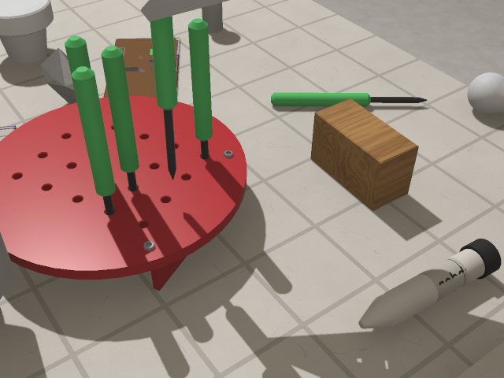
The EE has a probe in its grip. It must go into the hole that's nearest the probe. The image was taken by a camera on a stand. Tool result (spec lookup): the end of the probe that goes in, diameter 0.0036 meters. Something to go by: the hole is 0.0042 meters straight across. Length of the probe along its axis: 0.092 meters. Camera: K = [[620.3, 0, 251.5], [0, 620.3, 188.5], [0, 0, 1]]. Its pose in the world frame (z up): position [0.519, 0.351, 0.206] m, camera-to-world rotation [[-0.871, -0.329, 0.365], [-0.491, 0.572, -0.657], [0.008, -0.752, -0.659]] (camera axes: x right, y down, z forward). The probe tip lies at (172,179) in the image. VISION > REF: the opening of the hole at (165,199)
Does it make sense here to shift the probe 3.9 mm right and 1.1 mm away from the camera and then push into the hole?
Not yet. That move goes the wrong way. Tilt the probe's top 6° toward the camera, pivoting on its leading end. Shift the probe 3.9 mm left and 1.1 mm away from the camera. Then guide it straight in.

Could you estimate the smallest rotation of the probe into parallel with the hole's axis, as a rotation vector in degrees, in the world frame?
[-6, -3, 0]

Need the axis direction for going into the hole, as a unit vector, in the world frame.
[0.00, 0.00, -1.00]

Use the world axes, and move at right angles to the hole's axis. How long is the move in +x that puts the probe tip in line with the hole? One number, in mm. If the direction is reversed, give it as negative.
+3.7
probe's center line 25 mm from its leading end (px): (169,127)
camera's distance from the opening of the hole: 27.3 cm
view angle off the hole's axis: 48°
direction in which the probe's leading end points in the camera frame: [-0.01, 0.82, 0.57]
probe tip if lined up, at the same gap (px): (163,178)
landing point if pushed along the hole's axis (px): (175,200)
